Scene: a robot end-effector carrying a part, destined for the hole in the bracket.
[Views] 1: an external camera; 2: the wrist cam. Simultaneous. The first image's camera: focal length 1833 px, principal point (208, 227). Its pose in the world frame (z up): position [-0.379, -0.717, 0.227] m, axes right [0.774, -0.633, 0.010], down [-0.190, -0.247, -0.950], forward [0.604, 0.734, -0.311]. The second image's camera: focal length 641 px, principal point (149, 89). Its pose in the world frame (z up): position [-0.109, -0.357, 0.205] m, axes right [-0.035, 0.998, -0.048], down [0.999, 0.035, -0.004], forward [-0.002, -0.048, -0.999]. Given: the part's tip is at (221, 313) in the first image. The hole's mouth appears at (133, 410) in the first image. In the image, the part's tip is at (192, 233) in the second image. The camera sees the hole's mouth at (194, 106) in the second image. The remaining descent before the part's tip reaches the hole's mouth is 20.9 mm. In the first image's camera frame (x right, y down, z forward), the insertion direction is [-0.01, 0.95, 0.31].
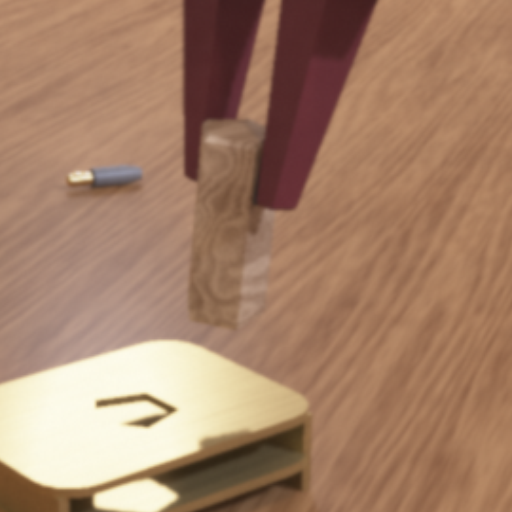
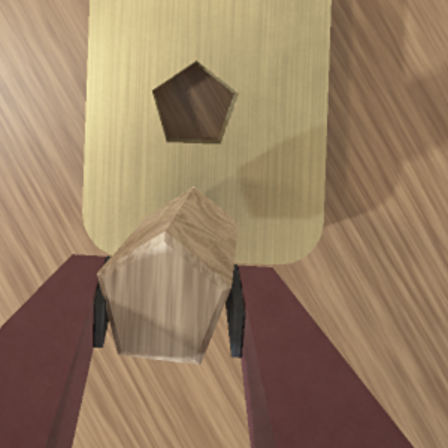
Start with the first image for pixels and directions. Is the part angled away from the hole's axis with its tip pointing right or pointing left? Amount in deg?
Left, 4°
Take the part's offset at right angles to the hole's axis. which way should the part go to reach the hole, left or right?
left
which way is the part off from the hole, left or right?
right
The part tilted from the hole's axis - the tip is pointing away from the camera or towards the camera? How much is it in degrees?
Away, 5°
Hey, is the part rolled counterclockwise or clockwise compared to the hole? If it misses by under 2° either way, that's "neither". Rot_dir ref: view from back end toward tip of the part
neither
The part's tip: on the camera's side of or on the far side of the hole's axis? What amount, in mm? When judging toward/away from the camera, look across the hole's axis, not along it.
Far side, 19.2 mm
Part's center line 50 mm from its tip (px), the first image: (238, 145)
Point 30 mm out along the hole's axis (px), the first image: (132, 306)
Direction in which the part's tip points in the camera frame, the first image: [-0.08, 0.92, 0.39]
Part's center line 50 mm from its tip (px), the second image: (164, 296)
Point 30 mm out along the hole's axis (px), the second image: (197, 109)
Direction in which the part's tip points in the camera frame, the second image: [0.16, 0.01, 0.99]
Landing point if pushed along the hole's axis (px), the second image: (190, 216)
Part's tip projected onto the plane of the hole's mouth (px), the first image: (221, 382)
